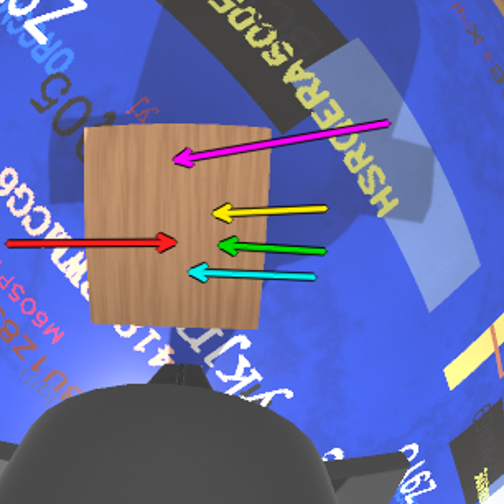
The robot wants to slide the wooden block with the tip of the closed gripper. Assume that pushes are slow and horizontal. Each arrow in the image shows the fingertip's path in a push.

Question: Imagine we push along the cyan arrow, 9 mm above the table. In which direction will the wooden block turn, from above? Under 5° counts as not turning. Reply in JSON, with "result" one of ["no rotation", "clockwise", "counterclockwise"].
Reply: {"result": "clockwise"}
